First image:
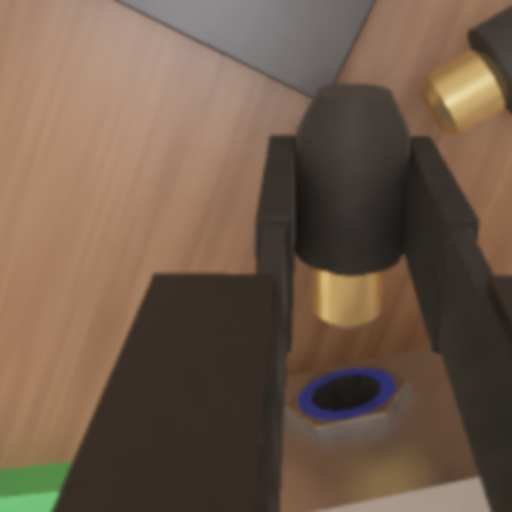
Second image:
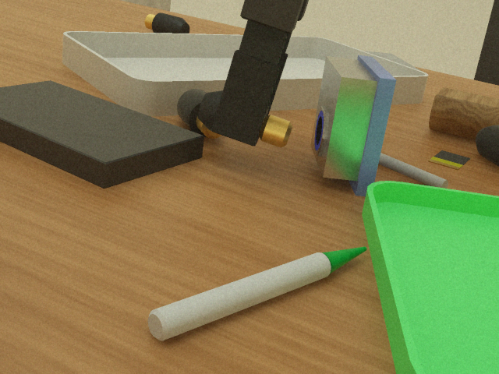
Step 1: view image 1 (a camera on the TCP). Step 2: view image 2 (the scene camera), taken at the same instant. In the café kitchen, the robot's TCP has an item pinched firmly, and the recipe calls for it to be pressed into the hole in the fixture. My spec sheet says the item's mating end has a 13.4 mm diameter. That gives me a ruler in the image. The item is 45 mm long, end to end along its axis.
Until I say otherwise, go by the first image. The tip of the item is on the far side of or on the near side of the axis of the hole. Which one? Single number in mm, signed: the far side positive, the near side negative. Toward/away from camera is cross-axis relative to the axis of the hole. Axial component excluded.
5
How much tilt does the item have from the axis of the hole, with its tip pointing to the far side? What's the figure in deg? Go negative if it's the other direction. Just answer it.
10
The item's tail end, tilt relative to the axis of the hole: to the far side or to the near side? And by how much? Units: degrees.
near side, 10°
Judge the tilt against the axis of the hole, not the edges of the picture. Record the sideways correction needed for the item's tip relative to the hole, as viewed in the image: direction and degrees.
Right, 12°
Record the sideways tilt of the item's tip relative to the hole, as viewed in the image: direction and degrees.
Left, 12°
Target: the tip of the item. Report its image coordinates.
(346, 315)
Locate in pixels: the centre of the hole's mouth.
(346, 392)
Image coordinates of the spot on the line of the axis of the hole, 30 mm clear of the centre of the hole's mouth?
(314, 244)
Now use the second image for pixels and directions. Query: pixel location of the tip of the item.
(289, 135)
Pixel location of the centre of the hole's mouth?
(319, 130)
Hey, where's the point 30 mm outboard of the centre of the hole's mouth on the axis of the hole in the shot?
(256, 123)
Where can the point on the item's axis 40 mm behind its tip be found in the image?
(211, 108)
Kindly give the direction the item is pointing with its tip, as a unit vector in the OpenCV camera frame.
[0.94, 0.33, -0.05]
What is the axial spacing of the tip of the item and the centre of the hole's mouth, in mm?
13 mm
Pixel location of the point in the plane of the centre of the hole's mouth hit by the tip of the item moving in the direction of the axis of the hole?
(316, 139)
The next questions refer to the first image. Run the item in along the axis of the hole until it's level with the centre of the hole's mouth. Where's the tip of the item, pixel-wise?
(359, 376)
